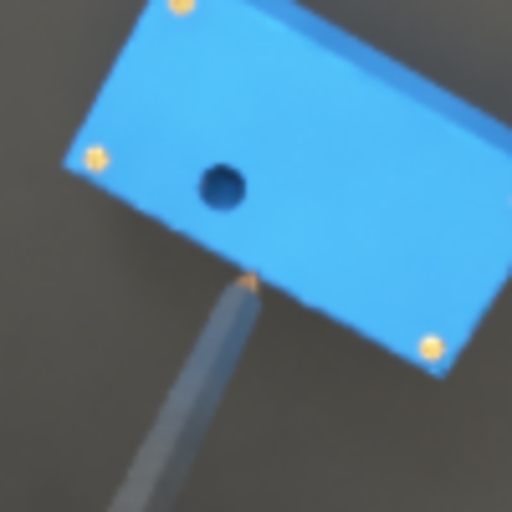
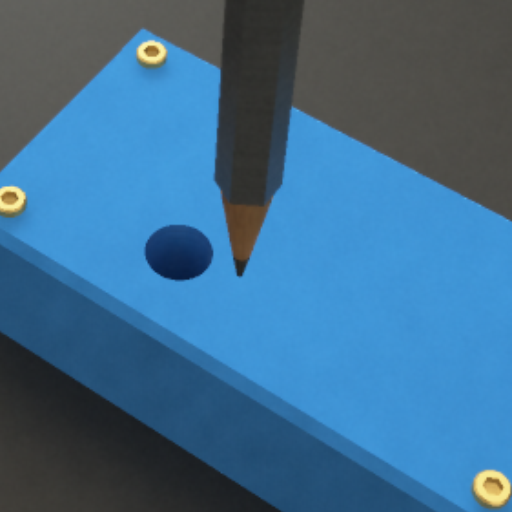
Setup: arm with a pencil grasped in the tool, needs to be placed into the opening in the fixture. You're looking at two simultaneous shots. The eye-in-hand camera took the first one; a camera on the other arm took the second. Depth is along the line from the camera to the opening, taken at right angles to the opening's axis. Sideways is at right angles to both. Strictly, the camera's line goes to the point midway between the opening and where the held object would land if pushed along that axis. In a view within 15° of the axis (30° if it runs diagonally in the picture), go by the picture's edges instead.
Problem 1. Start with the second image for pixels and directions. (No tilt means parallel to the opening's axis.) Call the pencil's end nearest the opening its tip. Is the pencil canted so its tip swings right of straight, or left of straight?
Right
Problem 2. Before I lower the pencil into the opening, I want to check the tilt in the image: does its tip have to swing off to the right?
No
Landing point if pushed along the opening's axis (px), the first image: (264, 248)
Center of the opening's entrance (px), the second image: (178, 252)
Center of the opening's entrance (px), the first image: (222, 188)
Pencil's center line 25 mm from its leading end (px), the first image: (232, 317)
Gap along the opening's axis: 13.2 mm
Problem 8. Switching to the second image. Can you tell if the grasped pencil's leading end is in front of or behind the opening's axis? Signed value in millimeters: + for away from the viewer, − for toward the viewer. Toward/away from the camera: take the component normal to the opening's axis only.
-11.7
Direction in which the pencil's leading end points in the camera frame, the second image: [0.00, 0.64, 0.77]
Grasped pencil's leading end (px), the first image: (255, 271)
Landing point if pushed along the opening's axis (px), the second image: (231, 330)
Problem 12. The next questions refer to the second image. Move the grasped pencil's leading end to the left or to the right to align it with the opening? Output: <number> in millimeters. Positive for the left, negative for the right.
8.3
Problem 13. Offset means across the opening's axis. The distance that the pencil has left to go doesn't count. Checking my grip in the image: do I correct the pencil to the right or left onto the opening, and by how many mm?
Left, 8.3 mm
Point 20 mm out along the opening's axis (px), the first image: (205, 219)
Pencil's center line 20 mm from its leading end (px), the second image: (249, 171)
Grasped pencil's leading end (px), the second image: (239, 274)
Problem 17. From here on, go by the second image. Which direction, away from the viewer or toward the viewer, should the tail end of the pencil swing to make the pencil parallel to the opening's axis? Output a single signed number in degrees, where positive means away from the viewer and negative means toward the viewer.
-1
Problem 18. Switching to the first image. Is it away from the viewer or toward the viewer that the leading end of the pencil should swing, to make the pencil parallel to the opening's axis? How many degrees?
0 deg
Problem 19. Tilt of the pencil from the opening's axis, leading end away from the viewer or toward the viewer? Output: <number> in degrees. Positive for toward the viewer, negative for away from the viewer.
0
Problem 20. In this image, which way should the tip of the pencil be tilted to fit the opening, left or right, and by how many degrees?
Left, 2 degrees
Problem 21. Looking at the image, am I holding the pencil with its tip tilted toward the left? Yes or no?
No
